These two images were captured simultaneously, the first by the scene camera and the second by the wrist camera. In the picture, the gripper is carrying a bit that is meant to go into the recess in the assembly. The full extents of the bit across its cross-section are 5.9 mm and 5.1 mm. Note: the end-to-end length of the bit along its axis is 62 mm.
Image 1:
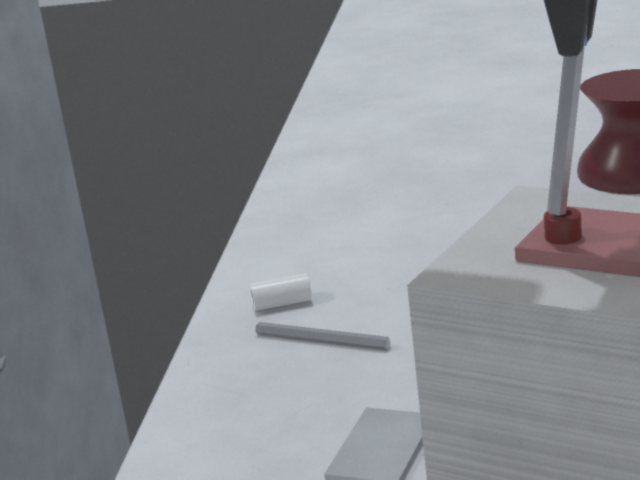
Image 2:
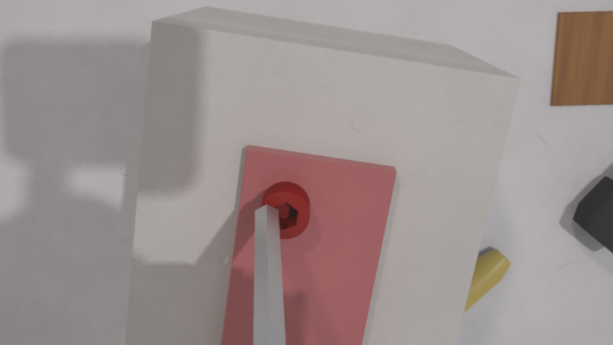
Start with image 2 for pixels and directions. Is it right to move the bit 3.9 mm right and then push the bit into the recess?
No. Tilt the bit's rear end 5° left and 7° closer to the camera, pivoting on its tip. Roll it 9° clockwise, as seen from its rear end. Then make that move, and guide it straight in.
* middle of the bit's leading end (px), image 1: (556, 212)
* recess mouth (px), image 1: (562, 213)
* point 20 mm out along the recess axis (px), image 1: (559, 153)
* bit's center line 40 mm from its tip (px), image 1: (570, 87)
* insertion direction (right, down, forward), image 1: [0.12, 0.91, 0.39]
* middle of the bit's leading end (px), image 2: (266, 215)
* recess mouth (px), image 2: (284, 216)
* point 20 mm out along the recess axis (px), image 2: (280, 252)
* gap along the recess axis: 1.8 mm
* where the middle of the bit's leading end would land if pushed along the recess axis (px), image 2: (267, 212)
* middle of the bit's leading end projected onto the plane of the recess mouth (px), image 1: (556, 218)
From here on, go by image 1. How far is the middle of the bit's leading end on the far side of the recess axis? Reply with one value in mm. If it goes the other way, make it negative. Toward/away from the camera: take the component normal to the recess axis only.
-3.5
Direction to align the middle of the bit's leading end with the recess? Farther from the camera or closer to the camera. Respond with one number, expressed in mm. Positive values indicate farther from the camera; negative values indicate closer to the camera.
3.5
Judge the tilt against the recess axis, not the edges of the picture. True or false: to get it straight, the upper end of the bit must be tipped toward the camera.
True
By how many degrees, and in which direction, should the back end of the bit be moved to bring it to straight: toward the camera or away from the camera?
2°, toward the camera
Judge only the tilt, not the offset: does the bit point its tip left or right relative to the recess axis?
left
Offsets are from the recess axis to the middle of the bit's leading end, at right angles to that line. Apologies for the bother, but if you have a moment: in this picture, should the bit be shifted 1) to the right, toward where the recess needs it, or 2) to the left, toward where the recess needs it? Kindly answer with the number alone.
1
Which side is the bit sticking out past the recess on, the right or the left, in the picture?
left
